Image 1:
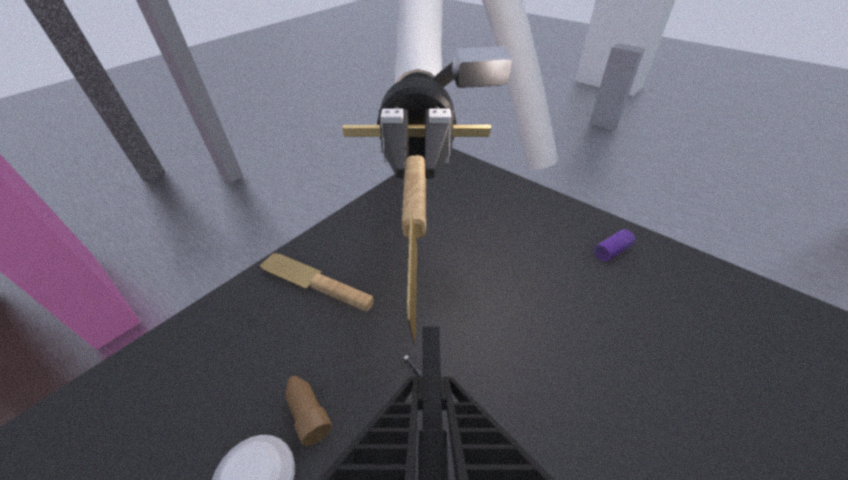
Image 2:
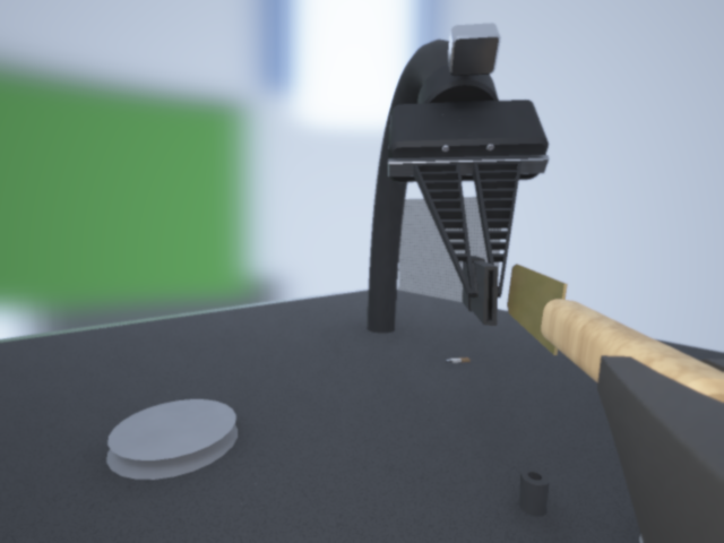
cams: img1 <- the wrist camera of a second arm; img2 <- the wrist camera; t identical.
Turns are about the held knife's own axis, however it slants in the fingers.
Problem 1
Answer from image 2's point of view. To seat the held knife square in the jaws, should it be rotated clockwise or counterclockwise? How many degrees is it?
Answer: counterclockwise, 5 degrees
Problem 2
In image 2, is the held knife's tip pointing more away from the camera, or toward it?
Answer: away
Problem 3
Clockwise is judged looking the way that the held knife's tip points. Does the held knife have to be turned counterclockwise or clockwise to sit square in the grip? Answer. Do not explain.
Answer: counterclockwise
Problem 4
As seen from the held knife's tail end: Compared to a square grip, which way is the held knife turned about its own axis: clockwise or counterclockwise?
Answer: clockwise
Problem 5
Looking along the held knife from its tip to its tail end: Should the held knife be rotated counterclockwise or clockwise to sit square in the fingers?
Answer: clockwise
